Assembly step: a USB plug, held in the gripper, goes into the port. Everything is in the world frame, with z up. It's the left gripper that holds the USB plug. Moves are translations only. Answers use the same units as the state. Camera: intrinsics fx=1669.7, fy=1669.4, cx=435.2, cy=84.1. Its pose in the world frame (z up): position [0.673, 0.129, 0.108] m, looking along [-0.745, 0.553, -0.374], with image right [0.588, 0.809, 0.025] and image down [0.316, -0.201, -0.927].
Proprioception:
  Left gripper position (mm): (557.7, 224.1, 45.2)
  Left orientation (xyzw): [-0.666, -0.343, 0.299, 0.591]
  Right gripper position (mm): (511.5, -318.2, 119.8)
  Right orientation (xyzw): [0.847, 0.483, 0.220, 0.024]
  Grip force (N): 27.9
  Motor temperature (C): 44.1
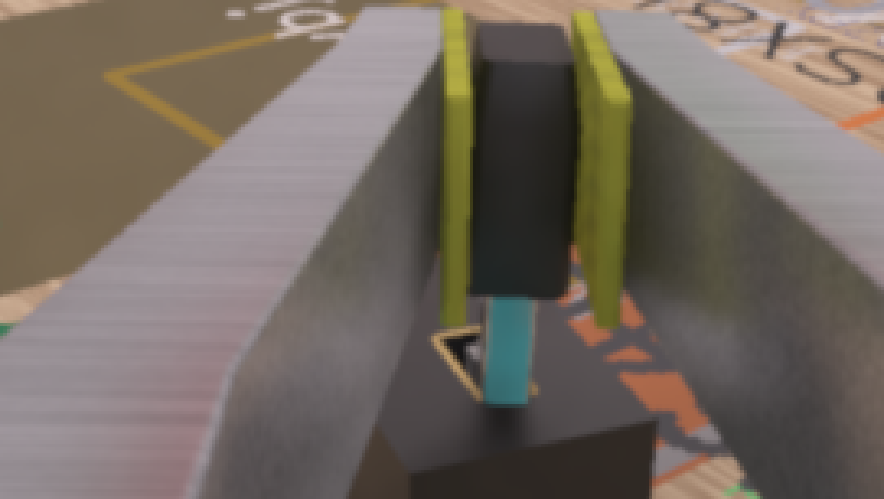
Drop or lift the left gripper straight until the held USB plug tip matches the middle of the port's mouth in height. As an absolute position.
(557.7, 224.1, 44.2)
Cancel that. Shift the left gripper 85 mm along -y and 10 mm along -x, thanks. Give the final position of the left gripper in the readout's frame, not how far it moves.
(547.7, 139.1, 45.2)
